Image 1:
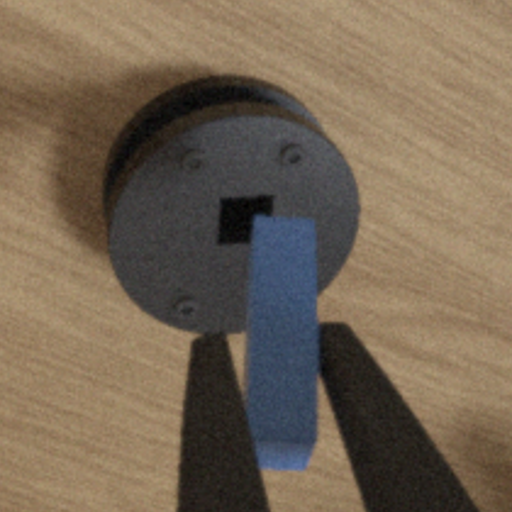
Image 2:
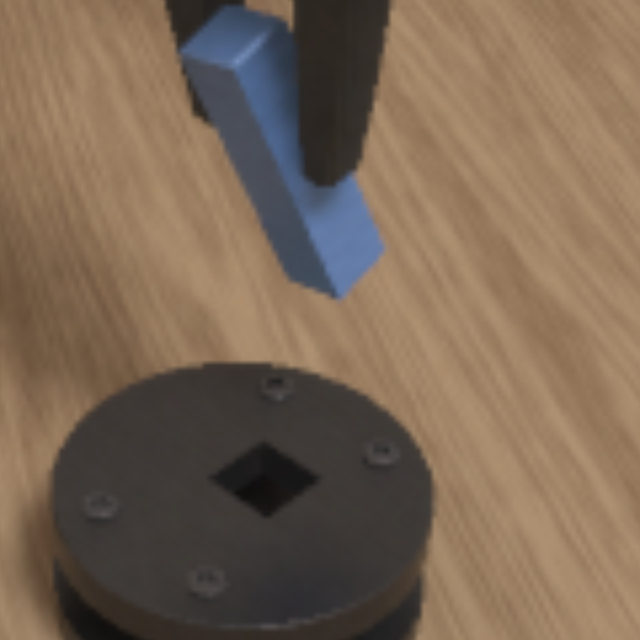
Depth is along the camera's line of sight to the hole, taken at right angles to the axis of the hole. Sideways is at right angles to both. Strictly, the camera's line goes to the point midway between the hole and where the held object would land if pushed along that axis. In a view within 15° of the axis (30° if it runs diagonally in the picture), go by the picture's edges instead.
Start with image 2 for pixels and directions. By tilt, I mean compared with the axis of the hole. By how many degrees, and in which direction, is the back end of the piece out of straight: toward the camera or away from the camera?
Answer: 7°, toward the camera
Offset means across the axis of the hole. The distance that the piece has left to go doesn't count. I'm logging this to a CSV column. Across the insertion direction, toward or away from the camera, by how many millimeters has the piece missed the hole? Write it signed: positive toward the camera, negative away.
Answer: -13.0
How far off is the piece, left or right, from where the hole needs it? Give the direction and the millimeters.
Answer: 9.6 mm right
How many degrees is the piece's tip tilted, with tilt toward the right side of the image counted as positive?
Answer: 21°
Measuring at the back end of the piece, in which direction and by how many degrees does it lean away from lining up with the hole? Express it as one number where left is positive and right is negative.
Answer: +21°
